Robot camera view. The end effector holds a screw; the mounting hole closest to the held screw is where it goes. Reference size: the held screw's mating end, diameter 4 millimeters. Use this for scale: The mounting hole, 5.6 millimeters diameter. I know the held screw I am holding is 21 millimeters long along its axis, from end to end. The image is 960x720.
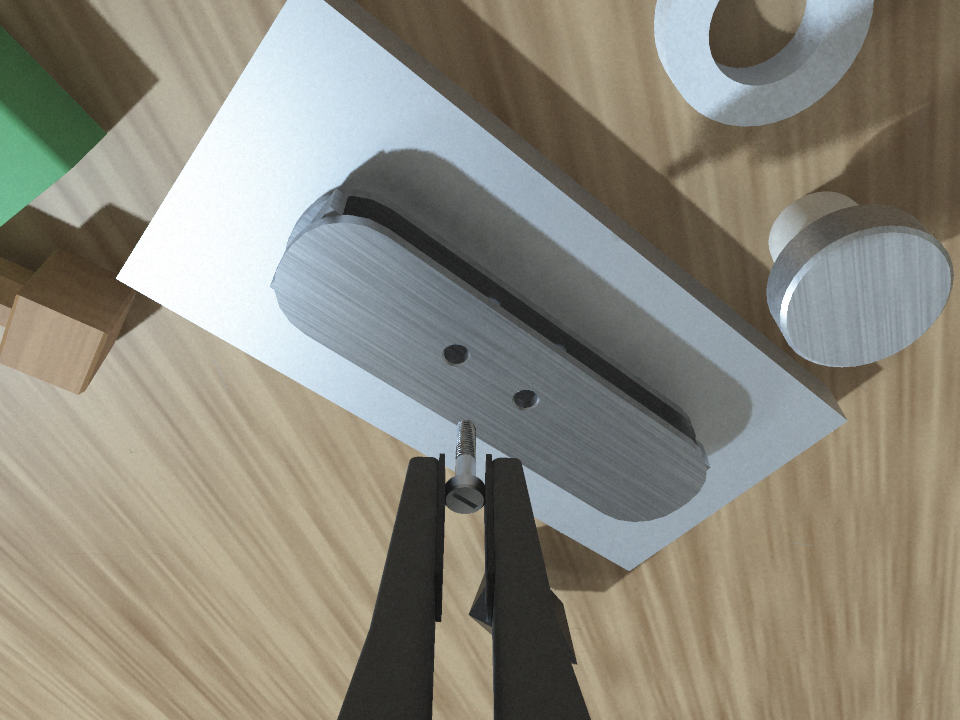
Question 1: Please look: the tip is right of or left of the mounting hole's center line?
right
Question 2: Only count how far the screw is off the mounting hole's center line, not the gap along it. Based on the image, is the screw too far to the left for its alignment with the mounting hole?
No
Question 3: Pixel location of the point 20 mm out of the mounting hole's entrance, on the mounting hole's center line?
[455, 412]
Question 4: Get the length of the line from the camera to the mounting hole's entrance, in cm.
17.6 cm
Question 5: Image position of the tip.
[466, 426]
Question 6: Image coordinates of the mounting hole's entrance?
[456, 355]
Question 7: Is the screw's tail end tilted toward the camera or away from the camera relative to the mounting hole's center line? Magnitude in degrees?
toward, 1°
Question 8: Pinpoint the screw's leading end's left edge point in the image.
[456, 426]
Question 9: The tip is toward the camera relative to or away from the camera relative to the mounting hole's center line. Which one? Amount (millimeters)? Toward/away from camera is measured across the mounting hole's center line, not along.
toward, 0.5 mm
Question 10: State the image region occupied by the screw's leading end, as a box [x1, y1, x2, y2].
[456, 419, 476, 434]
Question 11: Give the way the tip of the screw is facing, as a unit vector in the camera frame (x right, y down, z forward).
[0.00, -0.59, 0.81]
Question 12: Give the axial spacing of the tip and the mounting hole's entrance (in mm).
24.8 mm
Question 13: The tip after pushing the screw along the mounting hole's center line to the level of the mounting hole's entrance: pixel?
[466, 353]
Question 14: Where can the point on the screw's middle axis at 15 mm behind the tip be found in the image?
[465, 479]
